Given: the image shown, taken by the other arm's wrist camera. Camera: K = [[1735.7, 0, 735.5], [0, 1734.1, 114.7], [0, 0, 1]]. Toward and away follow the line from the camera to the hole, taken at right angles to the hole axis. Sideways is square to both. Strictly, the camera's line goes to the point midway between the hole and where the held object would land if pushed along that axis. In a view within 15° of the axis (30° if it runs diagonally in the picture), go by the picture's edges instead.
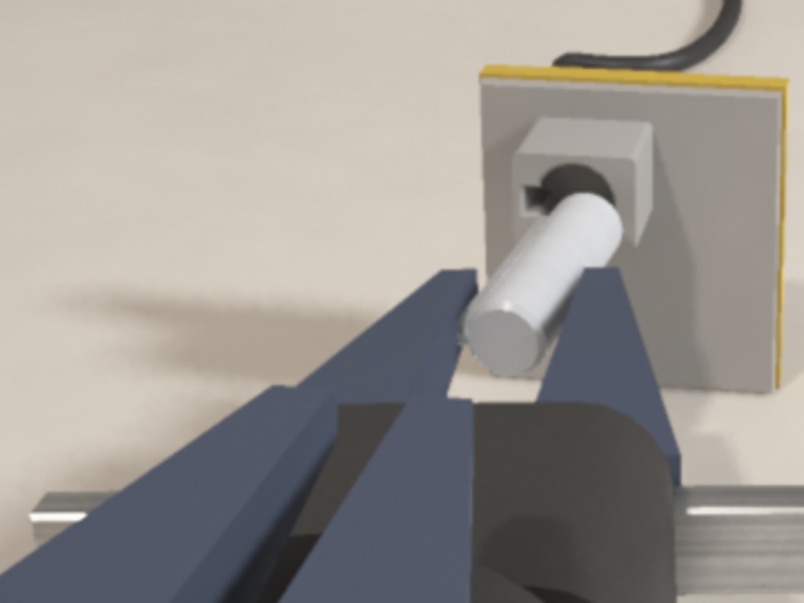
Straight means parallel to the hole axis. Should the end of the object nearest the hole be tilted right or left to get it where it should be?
left
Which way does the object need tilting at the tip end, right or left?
Left
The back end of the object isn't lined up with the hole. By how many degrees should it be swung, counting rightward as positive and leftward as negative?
+4.6°
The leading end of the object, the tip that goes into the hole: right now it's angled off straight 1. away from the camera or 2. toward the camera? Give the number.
2
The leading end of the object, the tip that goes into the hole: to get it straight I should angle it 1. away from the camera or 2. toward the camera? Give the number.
1
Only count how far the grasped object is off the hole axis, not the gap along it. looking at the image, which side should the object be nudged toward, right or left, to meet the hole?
left
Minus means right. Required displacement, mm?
3.9 mm
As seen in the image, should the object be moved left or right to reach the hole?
Left
